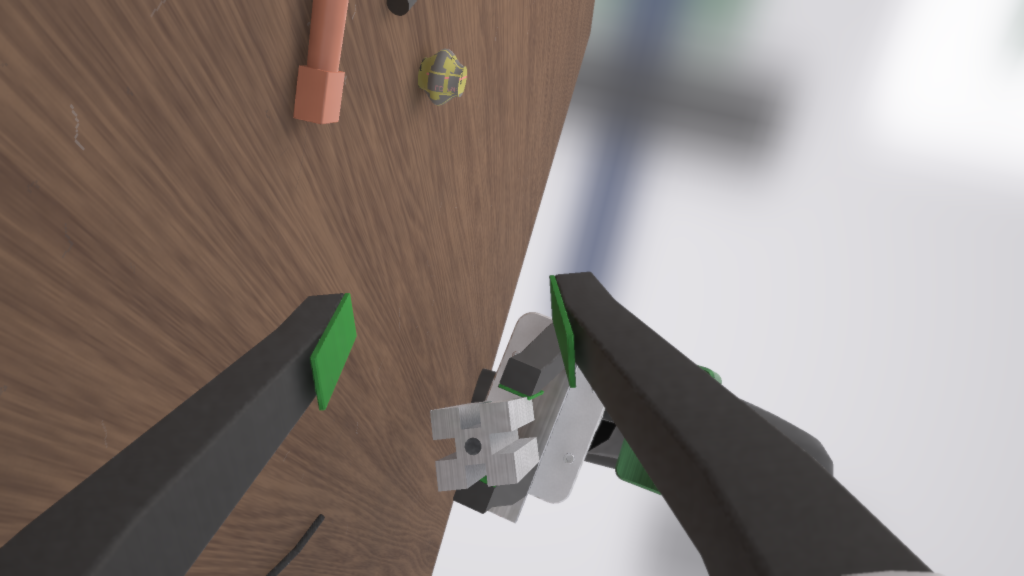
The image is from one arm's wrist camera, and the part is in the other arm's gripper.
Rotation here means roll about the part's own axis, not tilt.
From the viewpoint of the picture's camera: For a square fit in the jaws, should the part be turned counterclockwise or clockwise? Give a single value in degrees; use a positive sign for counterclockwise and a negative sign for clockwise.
-29.2

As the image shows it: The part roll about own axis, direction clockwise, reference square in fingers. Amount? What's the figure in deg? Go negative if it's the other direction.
-29.2

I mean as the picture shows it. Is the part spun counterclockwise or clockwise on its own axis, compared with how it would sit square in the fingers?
Counterclockwise
